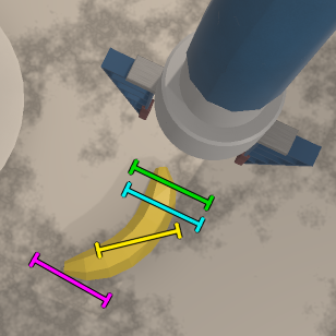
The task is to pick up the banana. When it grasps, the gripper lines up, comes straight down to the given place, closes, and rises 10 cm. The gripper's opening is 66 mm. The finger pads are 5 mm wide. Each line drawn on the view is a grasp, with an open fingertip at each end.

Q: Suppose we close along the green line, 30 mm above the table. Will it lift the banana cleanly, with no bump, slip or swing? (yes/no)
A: no
